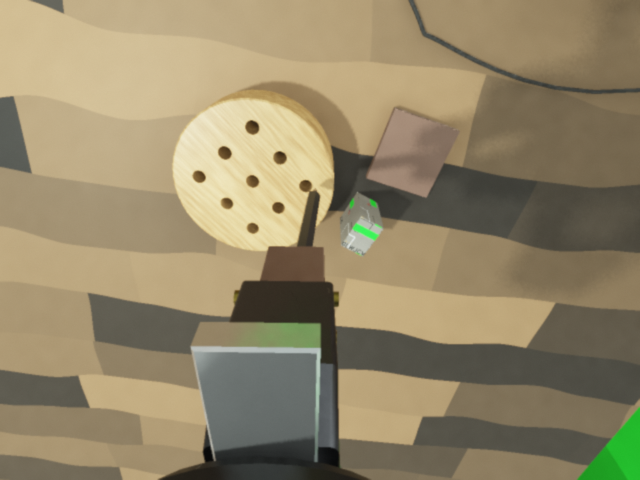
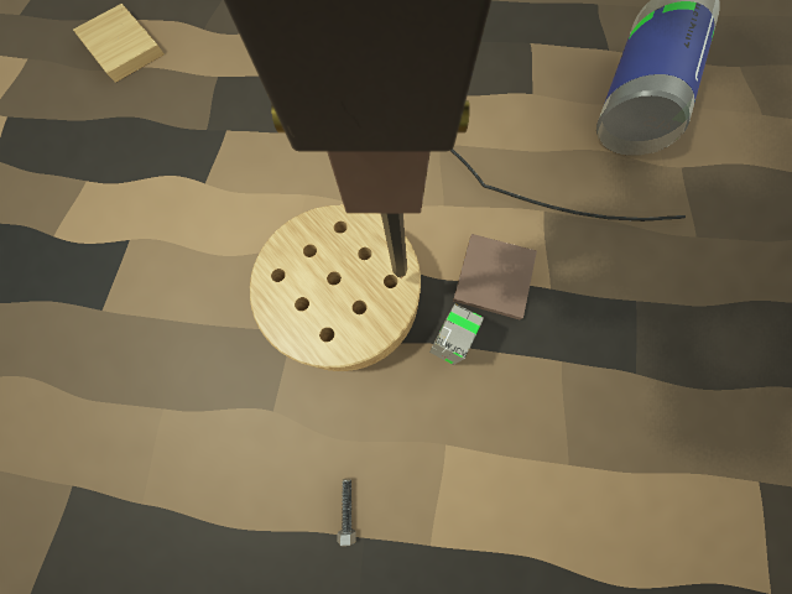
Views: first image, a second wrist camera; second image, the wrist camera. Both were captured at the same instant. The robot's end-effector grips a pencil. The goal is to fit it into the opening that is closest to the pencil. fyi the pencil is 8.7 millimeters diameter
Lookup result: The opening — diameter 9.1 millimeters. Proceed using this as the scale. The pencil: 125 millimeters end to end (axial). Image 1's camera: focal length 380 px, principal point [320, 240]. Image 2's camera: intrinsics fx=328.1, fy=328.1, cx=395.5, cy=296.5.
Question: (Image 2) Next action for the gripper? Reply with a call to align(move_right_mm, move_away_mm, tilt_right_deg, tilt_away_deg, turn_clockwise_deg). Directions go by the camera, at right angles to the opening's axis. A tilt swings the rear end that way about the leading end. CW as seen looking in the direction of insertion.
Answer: align(-6.7, 0.1, 2, 0, 0)
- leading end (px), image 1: [315, 188]
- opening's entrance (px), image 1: [305, 186]
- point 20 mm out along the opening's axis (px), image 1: [303, 198]
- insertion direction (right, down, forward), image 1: [0.02, -0.50, 0.87]
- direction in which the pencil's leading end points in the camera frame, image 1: [0.06, -0.49, 0.87]
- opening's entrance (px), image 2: [390, 281]
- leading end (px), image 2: [401, 278]
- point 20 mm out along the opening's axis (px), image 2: [389, 269]
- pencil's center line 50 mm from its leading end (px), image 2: [396, 241]
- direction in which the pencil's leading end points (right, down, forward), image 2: [0.06, 0.28, 0.96]
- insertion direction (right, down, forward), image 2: [0.02, 0.28, 0.96]
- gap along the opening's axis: 5.1 mm
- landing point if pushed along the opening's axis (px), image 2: [401, 280]
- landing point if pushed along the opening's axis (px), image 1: [315, 185]
